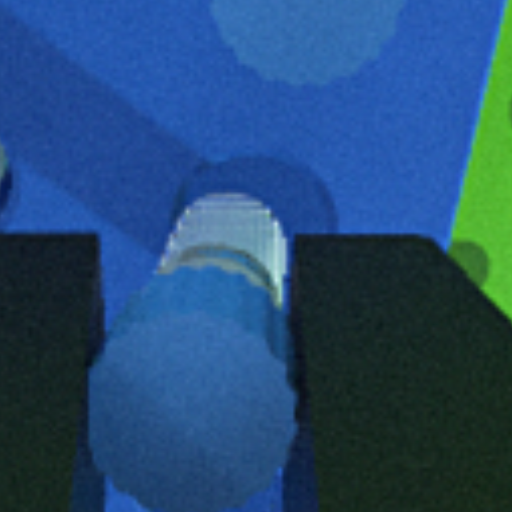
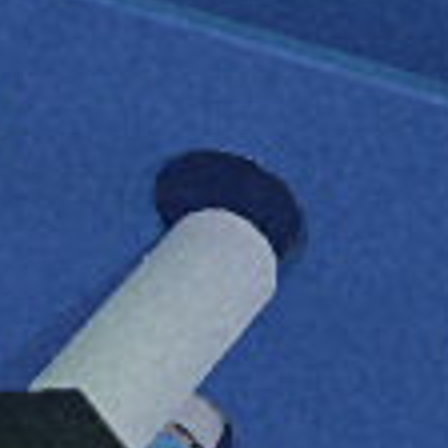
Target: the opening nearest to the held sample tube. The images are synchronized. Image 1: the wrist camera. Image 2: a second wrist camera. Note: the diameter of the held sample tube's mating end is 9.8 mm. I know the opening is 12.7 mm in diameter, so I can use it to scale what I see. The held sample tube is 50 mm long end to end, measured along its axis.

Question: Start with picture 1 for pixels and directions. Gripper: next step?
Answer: Tilt the held sample tube's rear end 12° away from the camera, pivoting on its tip. Shift the held sample tube 2 mm right and 2 mm toward the camera. Then slide it straight in.
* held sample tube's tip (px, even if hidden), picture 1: (227, 246)
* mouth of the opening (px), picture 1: (253, 228)
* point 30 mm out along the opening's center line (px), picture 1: (237, 393)
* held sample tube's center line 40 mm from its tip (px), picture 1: (199, 369)
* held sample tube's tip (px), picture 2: (228, 254)
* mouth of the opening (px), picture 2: (218, 222)
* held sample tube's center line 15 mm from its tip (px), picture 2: (128, 370)
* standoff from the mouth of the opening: 1 mm
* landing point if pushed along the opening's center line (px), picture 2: (233, 246)
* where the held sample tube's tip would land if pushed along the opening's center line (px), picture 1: (228, 241)
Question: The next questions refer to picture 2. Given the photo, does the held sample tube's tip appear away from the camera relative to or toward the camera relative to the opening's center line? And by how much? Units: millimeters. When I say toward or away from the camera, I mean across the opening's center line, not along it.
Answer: away, 2 mm
